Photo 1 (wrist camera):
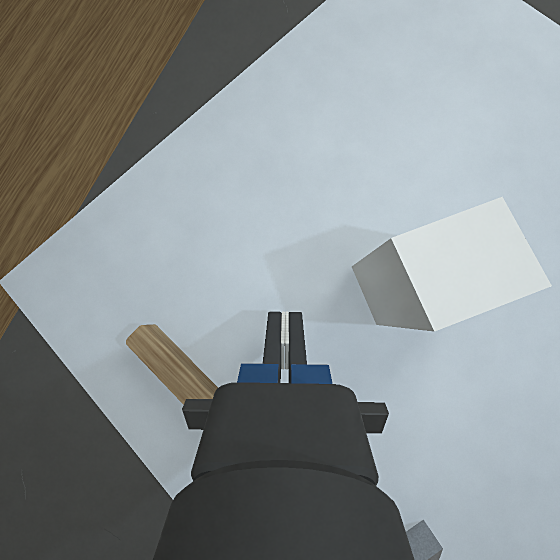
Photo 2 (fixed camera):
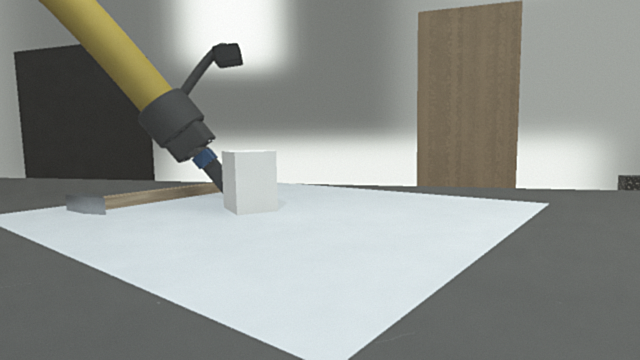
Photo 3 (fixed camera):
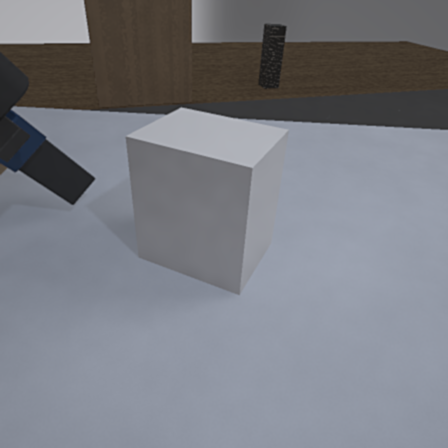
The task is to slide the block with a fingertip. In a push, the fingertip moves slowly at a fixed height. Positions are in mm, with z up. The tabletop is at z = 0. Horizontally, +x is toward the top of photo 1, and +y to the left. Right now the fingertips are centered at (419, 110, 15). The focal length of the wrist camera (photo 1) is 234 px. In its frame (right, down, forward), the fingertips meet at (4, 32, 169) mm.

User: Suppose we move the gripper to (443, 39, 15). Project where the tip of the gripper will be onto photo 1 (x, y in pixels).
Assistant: (381, 290)

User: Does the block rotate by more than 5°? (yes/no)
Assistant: no
